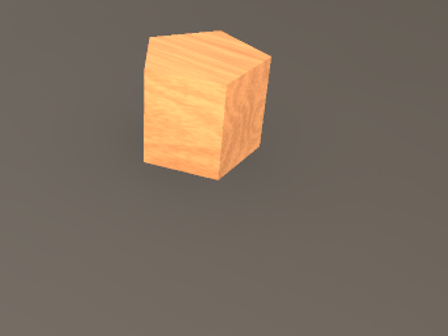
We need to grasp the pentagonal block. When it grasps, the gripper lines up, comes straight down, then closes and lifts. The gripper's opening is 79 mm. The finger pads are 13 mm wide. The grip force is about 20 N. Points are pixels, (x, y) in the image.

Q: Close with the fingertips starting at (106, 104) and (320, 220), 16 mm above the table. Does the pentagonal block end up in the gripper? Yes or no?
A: No
